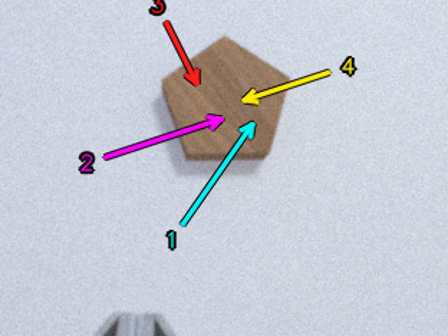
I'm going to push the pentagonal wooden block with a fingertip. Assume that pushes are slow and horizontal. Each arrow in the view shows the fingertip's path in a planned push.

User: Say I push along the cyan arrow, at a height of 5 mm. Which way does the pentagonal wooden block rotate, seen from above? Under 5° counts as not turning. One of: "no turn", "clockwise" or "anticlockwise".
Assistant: anticlockwise
